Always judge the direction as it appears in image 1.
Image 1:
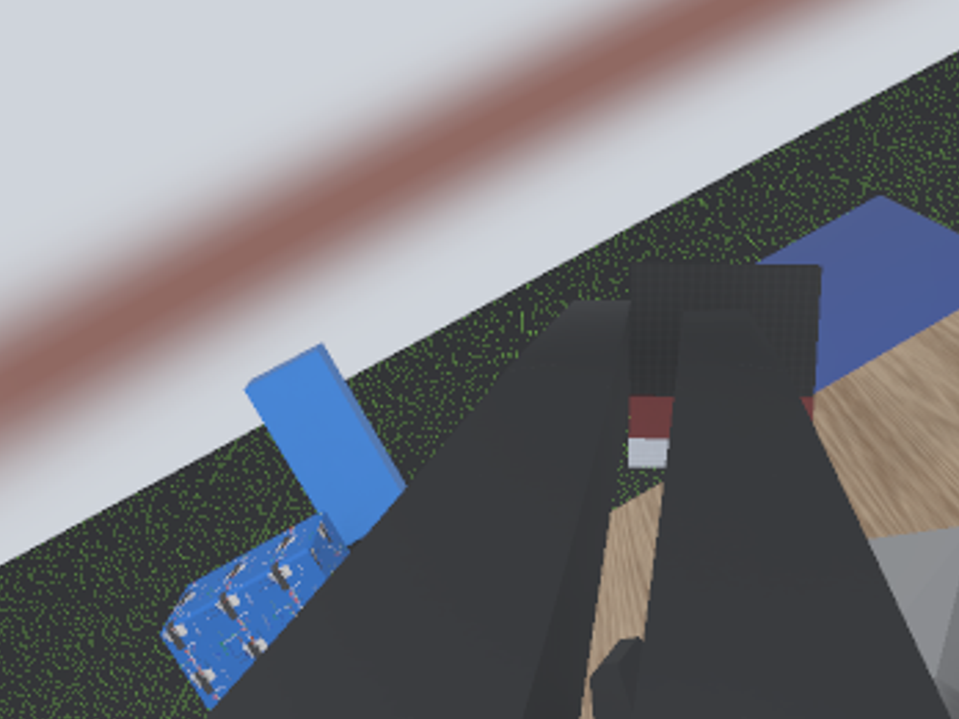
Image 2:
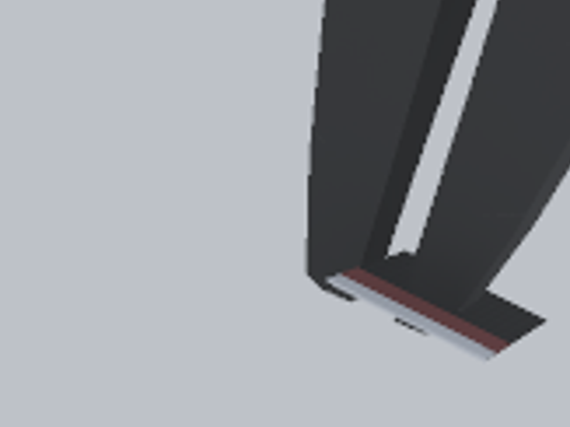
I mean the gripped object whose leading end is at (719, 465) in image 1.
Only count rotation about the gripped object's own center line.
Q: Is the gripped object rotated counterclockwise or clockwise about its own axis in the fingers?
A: Counterclockwise
